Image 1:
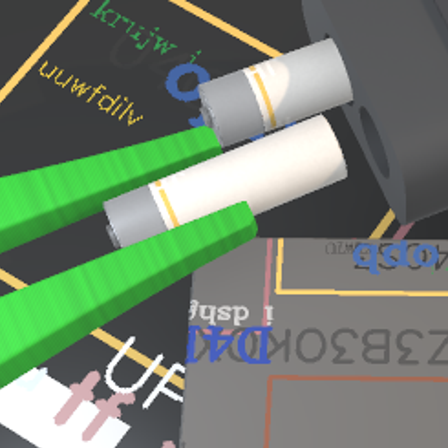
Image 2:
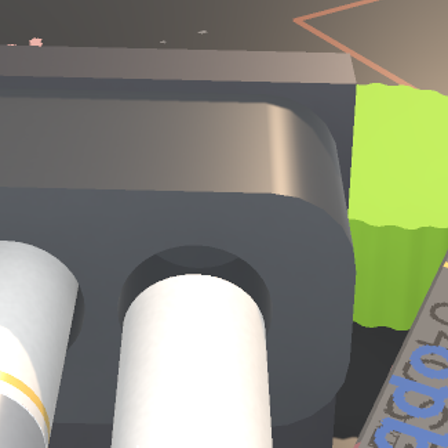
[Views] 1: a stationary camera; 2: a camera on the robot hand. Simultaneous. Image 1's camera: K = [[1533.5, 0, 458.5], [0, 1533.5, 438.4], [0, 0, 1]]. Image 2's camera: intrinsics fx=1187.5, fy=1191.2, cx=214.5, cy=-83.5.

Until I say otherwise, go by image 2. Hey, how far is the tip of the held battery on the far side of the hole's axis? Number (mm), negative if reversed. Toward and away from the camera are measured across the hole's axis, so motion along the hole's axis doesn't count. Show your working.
Image 2: tip at [193, 330], hole at [195, 311]
Image 1: tip at [335, 145], hole at [374, 142]
Let g be the gap along the axis, d the offset away from image 2's camera, and s the offset to the right in image 2
s ≈ 0.0 mm
In image 2 it looks 1.8 mm out along the axis: 0.61 g + 0.79 d = 1.8
In image 1 it looks 8.1 mm out along the axis: 0.98 g + 0.16 d - 0.09 s = 8.1
Solving: g = 9.0 mm, d = -4.7 mm
So: -4.7
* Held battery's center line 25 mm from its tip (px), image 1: [226, 189]
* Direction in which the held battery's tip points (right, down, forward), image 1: [0.91, -0.40, 0.13]
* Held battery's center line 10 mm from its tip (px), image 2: [192, 405]
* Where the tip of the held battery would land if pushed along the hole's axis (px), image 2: [196, 275]
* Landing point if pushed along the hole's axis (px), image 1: [373, 131]
